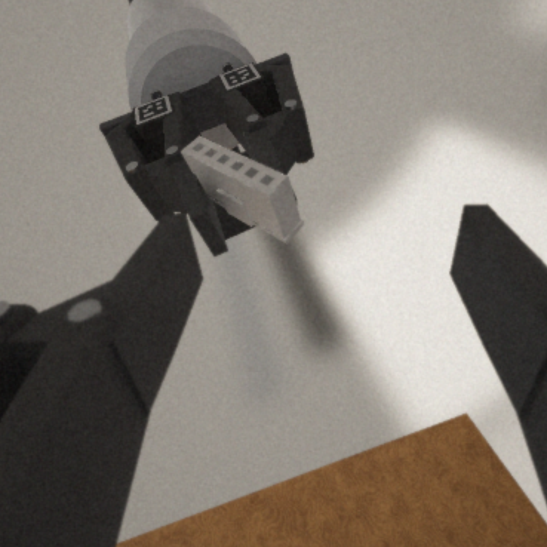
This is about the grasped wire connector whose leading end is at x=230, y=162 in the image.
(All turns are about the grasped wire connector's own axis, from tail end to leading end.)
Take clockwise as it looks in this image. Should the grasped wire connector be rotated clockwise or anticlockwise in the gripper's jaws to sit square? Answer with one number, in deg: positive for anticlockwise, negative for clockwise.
-30
